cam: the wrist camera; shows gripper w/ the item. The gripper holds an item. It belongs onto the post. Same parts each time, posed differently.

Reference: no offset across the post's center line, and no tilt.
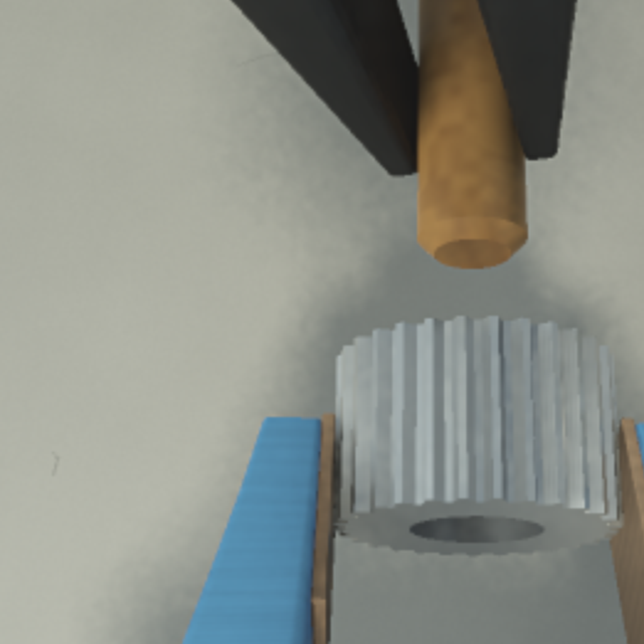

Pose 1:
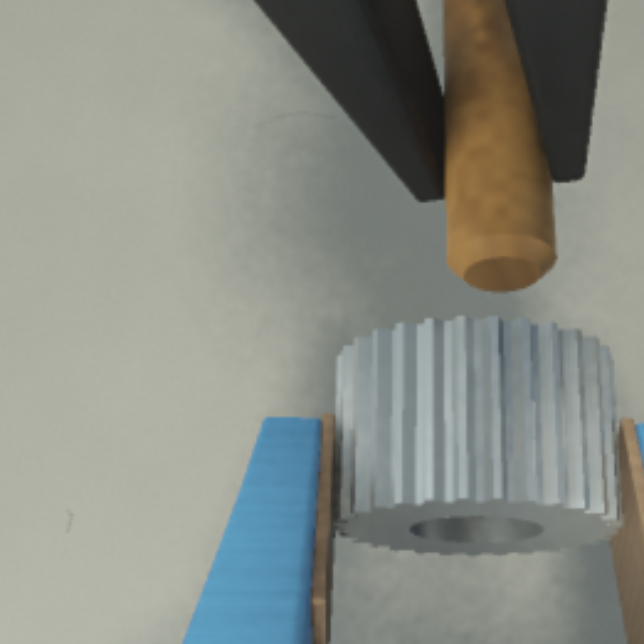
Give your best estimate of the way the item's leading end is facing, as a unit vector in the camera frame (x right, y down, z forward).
[0.02, -0.92, 0.38]

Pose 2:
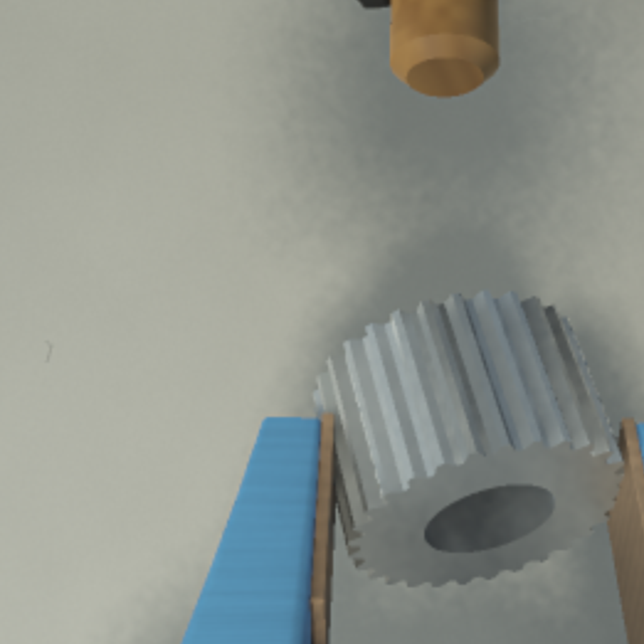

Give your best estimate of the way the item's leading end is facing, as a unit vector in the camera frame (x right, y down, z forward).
[-0.22, -0.77, 0.60]

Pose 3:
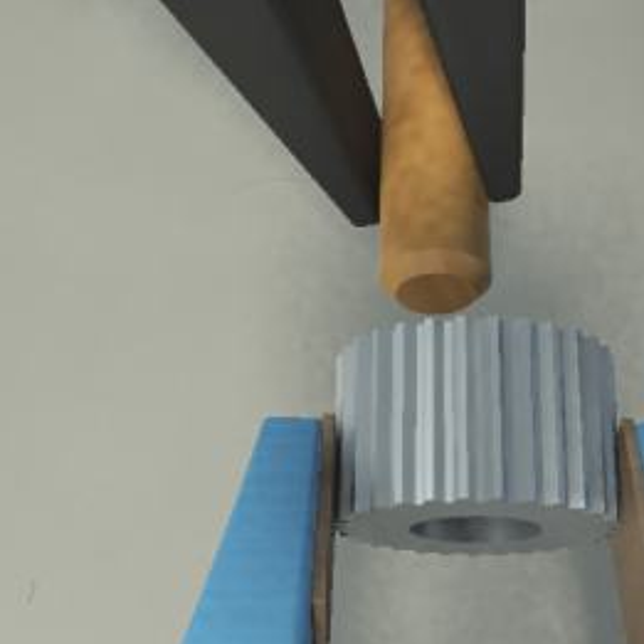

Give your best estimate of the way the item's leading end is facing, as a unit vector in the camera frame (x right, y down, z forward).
[0.02, -0.92, 0.38]

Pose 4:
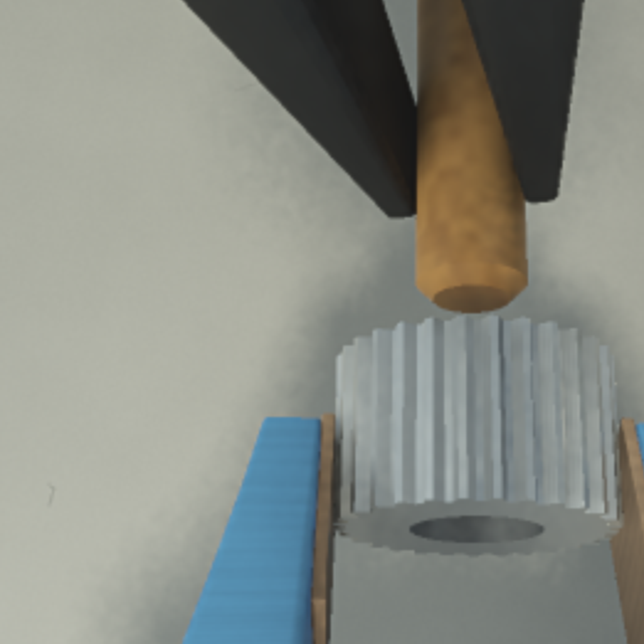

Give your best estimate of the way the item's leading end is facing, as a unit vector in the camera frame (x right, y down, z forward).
[0.02, -0.92, 0.39]

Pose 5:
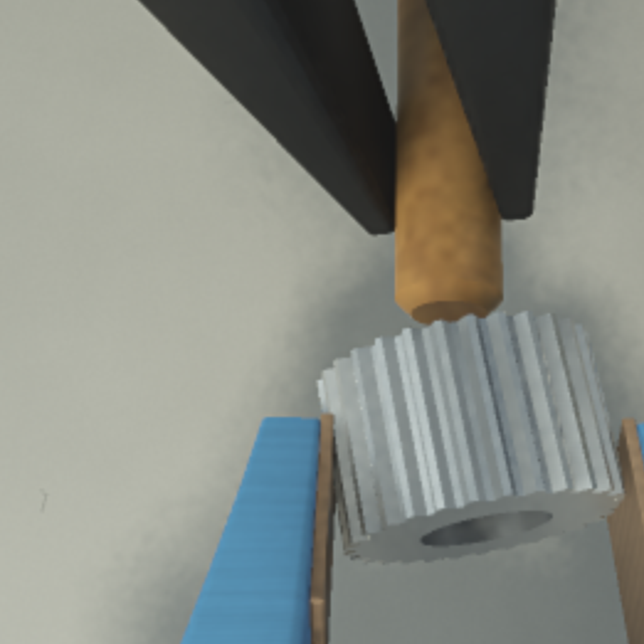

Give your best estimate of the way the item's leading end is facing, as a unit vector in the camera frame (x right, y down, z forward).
[-0.17, -0.91, 0.38]

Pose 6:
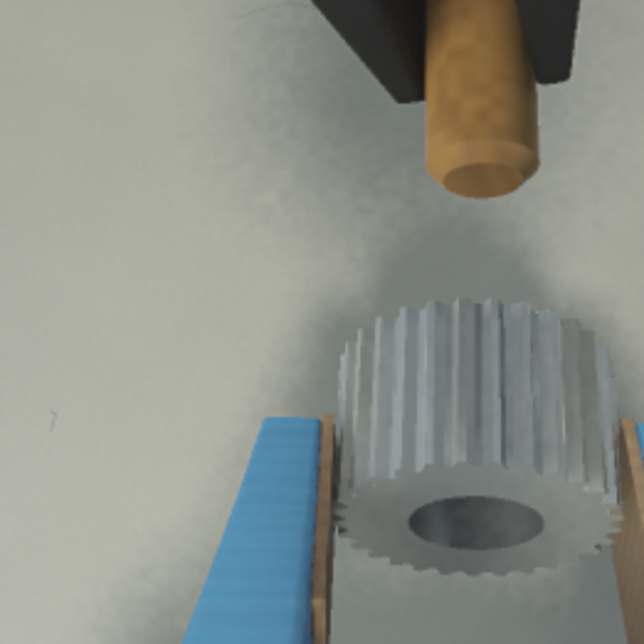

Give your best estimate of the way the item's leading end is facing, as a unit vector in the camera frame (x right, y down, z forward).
[0.04, -0.83, 0.56]

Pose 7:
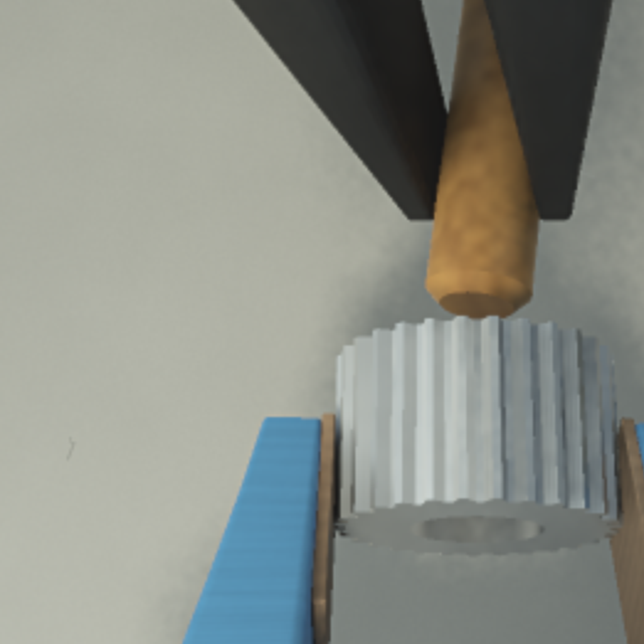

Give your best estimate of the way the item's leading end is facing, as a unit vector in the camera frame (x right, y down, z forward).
[0.02, -0.92, 0.38]
